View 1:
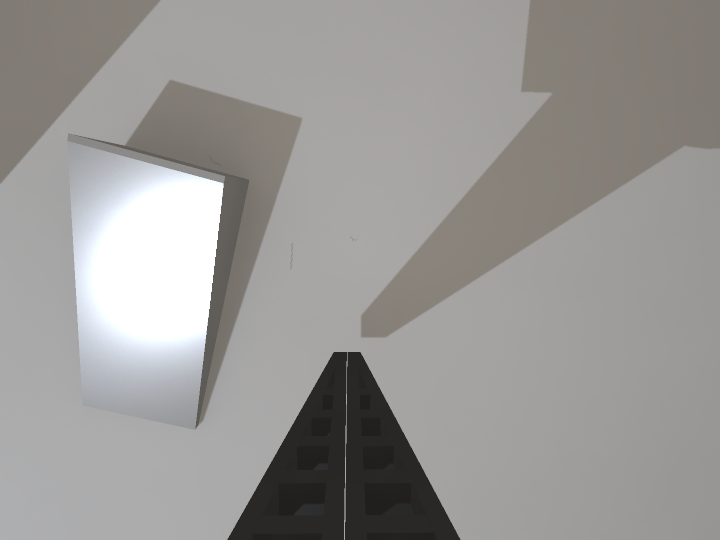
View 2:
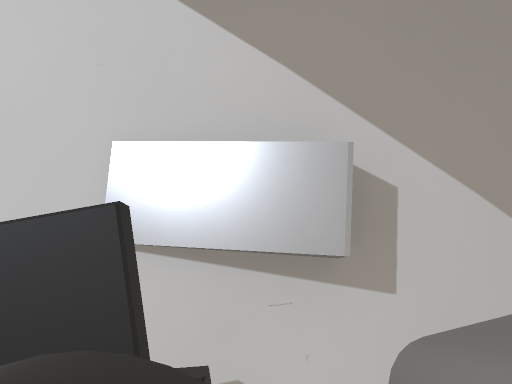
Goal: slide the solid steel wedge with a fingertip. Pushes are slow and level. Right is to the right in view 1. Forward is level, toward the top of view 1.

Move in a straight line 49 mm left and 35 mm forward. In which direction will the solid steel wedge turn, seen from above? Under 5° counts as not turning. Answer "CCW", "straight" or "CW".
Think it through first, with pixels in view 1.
The push goes from (347, 363) to (193, 264).
In view 1, it goes mostly left.
The center of mass is at (157, 267). Projected to the push's height, it's at (151, 270).
The push's line passes above the center of mass.
Pushing left, above the center of mass, turns it counterclockwise.
Answer: CCW

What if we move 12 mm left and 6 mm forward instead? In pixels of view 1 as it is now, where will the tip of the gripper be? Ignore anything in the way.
(311, 349)

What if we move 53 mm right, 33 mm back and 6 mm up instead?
(496, 455)
